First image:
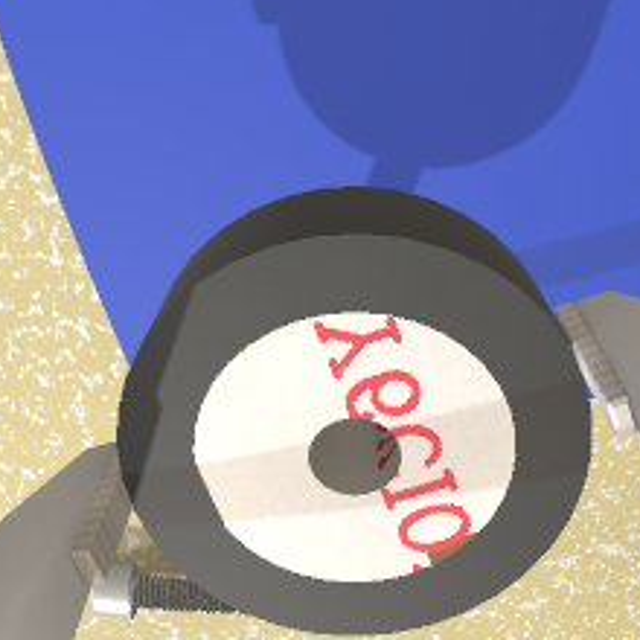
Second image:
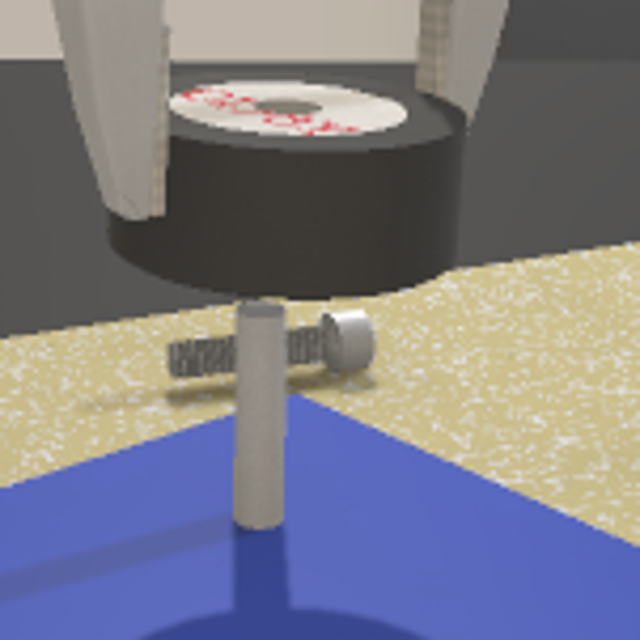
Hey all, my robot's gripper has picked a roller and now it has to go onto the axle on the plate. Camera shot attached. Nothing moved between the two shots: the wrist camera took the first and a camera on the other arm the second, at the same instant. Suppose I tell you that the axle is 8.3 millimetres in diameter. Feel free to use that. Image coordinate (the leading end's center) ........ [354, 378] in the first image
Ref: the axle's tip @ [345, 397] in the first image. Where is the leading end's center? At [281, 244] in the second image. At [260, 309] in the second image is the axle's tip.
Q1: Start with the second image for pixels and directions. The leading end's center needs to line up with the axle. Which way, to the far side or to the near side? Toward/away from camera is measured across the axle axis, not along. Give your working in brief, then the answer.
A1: The second image: leading end at [281, 244], axle at [260, 309]
The first image: leading end at [354, 378], axle at [345, 397]
Let g be the gap along the axis, d the offset away from the second image's camera, and s the offset to the right in the second image
s ≈ 3.1 mm
In the second image it looks 10.1 mm out along the axis: 0.94 g + 0.33 d = 10.1
In the first image it looks -2.4 mm out along the axis: 0.45 g + 0.8 d - 0.39 s = -2.4
Solving: g = 14.0 mm, d = -9.4 mm
Answer: Far side

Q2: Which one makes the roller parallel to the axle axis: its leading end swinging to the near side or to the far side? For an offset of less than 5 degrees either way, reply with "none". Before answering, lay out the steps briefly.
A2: If it were straight, the roller would be seen about 73° from end-on
It's seen about 73° from end-on
Its back end leans 73 - 73 = 0°
Answer: none

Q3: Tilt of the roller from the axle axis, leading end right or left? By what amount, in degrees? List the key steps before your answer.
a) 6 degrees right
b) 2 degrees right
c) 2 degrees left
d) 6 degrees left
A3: Leading end at [281, 244]
20 mm back along its center line: [287, 117]
If it were straight, that would be at [282, 117]
The difference has a component of 4.4 px right
At about 6.63 px/mm, that's 4.4 / 6.63 = 0.7 mm
Its back end leans asin(0.7 / 20) = 2° that way, so its leading end points left
Answer: c
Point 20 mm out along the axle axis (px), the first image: [350, 463]
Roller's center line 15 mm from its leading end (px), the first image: [354, 430]
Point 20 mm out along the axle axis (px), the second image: [261, 189]
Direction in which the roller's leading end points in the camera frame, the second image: [-0.03, 0.98, 0.21]
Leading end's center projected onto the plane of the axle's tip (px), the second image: [280, 330]
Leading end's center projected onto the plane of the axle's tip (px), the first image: [350, 337]

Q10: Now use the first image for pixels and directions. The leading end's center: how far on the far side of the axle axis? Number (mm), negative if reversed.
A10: -9.8

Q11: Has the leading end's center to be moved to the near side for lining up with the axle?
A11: No
